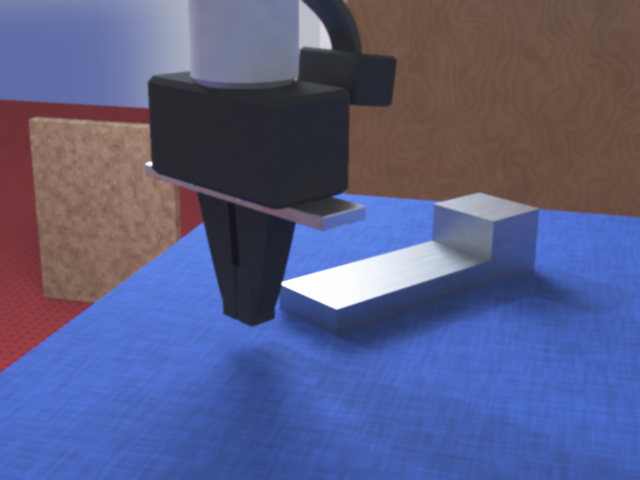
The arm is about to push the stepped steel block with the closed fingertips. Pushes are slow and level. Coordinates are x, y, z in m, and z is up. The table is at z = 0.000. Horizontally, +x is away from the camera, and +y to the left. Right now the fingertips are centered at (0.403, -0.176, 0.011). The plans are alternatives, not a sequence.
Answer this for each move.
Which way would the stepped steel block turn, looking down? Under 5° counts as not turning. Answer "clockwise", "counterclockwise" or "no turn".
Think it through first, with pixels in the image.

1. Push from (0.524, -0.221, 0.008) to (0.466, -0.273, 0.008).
Center of mass: (435, 260)
Path: (341, 240) to (443, 276)
Looking along the push, its line passes 0.007 m right of the center of mass.
Pushing on the right turns it counterclockwise.
Answer: counterclockwise

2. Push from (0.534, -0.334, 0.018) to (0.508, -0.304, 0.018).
Center of mass: (435, 260)
Path: (534, 222) to (489, 235)
Looking along the push, its line passes 0.001 m right of the center of mass.
That leaves almost no lever to turn it.
Answer: no turn

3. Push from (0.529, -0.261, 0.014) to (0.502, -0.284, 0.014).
Center of mass: (435, 260)
Path: (410, 229) to (455, 244)
Looking along the push, its line passes 0.025 m left of the center of mass.
Pushing on the left turns it clockwise.
Answer: clockwise

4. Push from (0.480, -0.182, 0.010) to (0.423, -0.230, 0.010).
Center of mass: (435, 260)
Path: (269, 263) to (365, 303)
Looking along the push, its line passes 0.067 m right of the center of mass.
Pushing on the right turns it counterclockwise.
Answer: counterclockwise

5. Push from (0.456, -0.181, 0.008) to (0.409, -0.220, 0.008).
Center of mass: (435, 260)
Path: (264, 283) to (343, 319)
Looking along the push, its line passes 0.084 m right of the center of mass.
Pushing on the right turns it counterclockwise.
Answer: counterclockwise

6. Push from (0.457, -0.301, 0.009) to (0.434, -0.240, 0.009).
Center of mass: (435, 260)
Path: (500, 282) to (383, 297)
Looking along the push, its line passes 0.032 m left of the center of mass.
Pushing on the left turns it clockwise.
Answer: clockwise
